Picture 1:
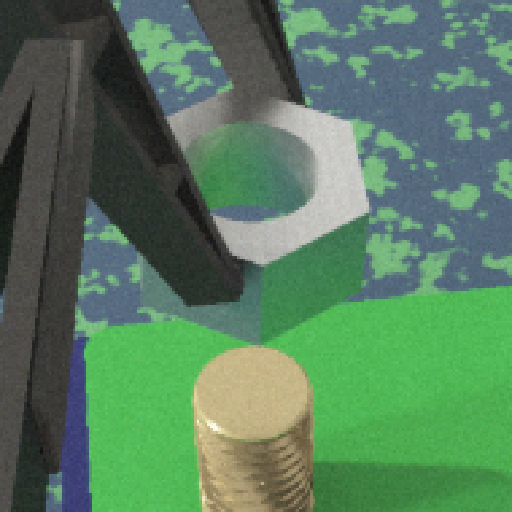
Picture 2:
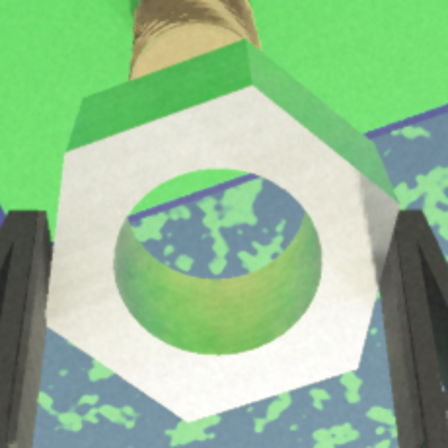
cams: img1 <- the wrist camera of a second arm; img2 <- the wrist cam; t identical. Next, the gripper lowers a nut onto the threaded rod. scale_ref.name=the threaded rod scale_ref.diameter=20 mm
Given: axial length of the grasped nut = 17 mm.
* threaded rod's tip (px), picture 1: (252, 390)
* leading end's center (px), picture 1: (246, 252)
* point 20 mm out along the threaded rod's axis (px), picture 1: (249, 309)
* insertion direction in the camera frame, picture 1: [0.01, 0.75, 0.67]
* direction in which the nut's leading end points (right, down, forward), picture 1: [-0.05, 0.75, 0.65]
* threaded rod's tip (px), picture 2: (198, 91)
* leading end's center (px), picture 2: (215, 197)
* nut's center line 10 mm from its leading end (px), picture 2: (217, 235)
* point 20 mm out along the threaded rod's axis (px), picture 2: (202, 149)
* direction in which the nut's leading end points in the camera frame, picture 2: [-0.01, -0.42, 0.91]
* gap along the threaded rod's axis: 34 mm
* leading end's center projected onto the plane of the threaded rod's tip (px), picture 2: (206, 90)
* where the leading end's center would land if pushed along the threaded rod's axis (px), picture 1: (252, 395)

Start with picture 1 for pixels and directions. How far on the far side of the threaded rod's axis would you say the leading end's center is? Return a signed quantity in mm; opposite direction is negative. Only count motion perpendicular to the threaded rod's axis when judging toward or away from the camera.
-1

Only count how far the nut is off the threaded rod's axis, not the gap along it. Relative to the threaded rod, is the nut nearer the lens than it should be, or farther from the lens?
Nearer

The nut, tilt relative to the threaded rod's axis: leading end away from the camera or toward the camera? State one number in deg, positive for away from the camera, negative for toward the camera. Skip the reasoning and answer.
-1

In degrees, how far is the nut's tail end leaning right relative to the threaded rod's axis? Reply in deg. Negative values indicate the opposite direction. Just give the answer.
3
